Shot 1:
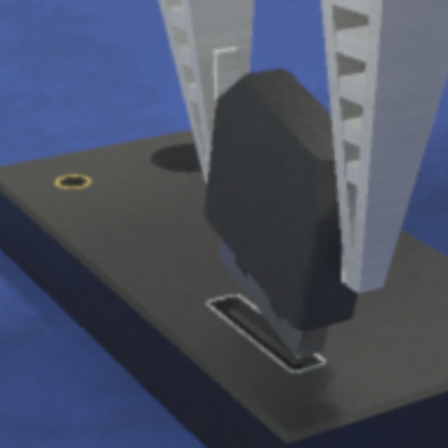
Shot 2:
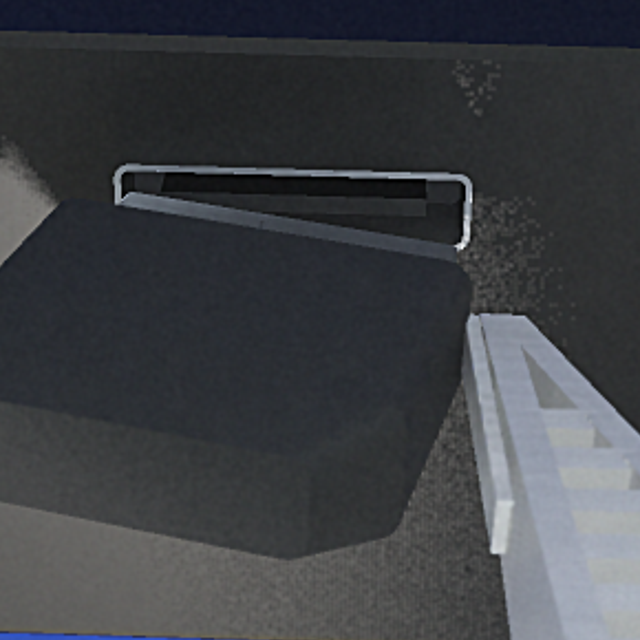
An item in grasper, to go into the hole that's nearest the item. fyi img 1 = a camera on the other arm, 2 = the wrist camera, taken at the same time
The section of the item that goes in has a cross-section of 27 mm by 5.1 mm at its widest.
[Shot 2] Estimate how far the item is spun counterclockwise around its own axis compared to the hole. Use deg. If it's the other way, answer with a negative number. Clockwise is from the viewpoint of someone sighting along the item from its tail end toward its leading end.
-2

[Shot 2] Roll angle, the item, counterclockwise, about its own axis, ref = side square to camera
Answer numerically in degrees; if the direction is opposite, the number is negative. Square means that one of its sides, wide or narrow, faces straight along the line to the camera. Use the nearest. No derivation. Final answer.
28

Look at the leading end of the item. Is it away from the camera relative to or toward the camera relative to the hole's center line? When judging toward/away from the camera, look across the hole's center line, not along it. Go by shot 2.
away

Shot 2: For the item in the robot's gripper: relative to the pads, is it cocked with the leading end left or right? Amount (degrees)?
right, 17°

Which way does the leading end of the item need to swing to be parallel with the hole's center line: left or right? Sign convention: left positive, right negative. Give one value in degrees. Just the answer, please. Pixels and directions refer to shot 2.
14

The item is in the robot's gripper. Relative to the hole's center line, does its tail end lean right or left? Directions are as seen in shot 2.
left
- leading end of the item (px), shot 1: [269, 304]
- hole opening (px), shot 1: [263, 331]
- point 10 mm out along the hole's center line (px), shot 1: [263, 275]
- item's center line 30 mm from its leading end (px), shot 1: [297, 140]
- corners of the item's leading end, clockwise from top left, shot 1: [217, 258], [244, 253], [324, 352], [296, 360]
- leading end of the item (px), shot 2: [289, 245]
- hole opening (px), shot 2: [292, 208]
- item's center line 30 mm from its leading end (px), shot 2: [157, 442]
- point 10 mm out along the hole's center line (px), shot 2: [286, 264]
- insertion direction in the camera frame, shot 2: [0.03, -0.53, 0.85]
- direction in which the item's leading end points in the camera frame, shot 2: [0.27, -0.51, 0.82]
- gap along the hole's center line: 4.7 mm
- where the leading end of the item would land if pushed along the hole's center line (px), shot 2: [292, 219]
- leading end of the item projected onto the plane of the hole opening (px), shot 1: [269, 330]

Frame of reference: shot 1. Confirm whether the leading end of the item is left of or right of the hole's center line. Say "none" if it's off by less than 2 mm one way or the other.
none

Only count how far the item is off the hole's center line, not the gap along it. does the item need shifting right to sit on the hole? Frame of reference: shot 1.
no
